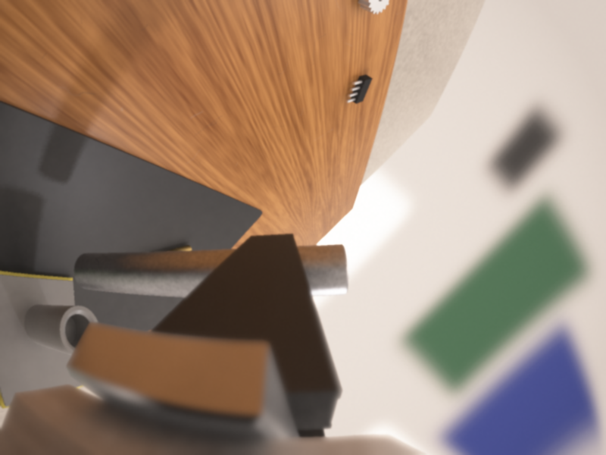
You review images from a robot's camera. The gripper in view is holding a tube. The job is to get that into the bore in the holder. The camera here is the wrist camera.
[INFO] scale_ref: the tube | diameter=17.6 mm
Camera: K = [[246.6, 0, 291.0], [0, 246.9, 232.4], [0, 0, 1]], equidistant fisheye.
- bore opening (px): (81, 331)
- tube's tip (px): (87, 271)
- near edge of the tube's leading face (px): (74, 269)
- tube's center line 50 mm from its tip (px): (165, 273)
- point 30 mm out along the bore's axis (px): (115, 336)
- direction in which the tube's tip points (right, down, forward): [-1.00, 0.05, 0.06]
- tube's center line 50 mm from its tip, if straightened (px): (158, 259)
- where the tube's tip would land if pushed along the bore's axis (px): (78, 272)

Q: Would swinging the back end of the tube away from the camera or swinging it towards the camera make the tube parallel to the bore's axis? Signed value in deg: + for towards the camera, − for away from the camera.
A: 5.3

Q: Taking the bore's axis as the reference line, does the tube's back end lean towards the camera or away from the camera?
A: away

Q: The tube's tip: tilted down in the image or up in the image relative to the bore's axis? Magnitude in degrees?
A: up, 5.9°

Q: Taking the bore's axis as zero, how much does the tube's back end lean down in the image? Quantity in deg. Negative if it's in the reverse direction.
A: 5.9

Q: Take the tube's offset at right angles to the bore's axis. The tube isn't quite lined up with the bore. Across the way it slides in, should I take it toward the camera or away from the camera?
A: toward

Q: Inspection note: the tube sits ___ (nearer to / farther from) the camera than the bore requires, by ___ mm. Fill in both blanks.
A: Farther from, 1.7 mm
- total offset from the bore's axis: 29.9 mm
